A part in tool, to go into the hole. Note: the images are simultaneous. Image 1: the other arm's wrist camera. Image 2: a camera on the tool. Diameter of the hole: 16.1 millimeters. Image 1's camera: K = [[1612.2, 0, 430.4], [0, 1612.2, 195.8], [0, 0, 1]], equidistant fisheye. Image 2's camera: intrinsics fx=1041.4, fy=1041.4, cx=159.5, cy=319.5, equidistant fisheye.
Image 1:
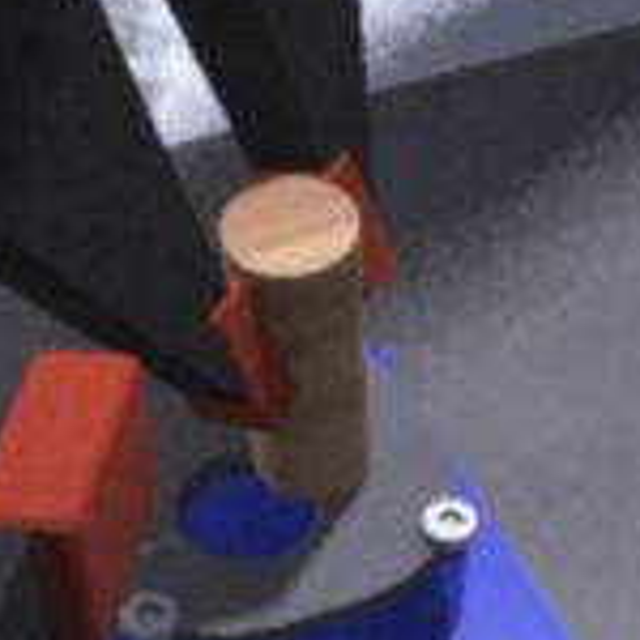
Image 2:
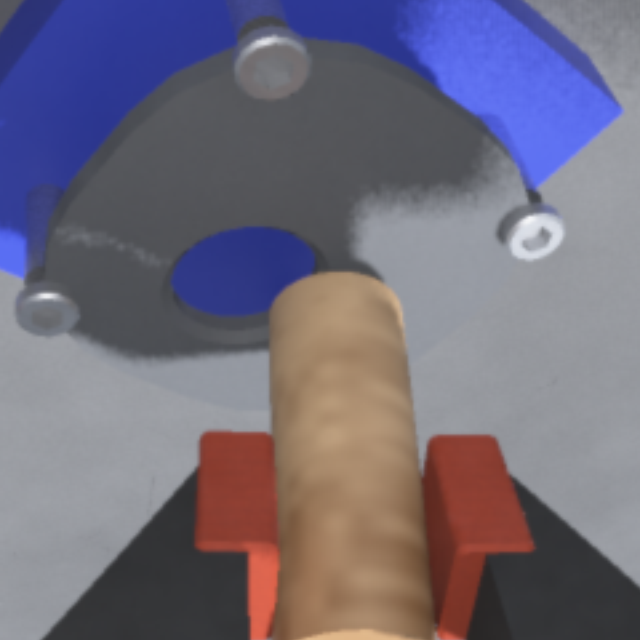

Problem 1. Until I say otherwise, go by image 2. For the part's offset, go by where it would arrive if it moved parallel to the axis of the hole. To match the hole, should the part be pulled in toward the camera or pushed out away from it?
Pulled in
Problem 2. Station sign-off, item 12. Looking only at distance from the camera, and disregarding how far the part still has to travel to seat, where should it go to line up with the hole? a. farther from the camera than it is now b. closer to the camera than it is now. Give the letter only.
b
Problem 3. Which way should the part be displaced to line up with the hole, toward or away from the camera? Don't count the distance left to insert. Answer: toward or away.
toward
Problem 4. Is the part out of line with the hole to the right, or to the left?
right
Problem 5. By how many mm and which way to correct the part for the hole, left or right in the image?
9 mm left
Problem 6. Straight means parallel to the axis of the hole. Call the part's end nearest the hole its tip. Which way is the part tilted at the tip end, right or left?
Right
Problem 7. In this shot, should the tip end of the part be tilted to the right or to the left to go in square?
It should be tilted to the left.
